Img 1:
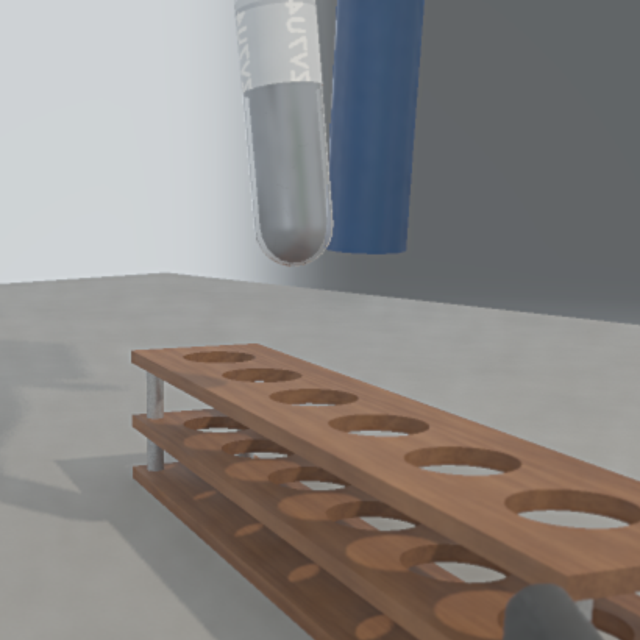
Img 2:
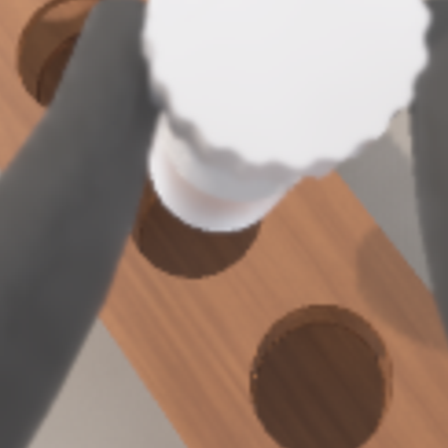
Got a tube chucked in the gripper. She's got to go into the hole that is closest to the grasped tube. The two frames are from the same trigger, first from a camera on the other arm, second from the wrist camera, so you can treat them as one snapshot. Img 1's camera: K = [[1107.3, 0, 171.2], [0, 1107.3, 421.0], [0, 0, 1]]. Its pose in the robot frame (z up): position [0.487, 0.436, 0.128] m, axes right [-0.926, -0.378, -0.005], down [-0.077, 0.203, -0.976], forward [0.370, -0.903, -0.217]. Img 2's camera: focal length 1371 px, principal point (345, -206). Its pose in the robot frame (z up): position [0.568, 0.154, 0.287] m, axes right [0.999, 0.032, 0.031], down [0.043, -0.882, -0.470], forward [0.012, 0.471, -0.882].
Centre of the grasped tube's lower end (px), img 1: (296, 265)
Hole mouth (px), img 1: (313, 397)
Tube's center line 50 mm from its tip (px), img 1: (277, 36)
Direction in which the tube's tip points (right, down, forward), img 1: [0.10, 0.99, 0.10]
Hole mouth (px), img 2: (195, 207)
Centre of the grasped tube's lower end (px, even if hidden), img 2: (216, 167)
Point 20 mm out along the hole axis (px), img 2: (185, 177)
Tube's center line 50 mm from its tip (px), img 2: (254, 92)
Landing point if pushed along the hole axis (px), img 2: (227, 213)
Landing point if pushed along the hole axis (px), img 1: (294, 395)
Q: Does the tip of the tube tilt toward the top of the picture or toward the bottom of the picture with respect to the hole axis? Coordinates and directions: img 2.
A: Up
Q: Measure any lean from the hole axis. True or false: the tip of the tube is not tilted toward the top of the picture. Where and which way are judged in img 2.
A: False
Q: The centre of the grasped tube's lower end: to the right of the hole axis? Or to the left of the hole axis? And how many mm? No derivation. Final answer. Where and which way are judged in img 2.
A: Right, 4.7 mm
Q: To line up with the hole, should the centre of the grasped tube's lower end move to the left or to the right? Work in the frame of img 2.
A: Left
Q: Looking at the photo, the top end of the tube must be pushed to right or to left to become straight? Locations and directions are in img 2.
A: left
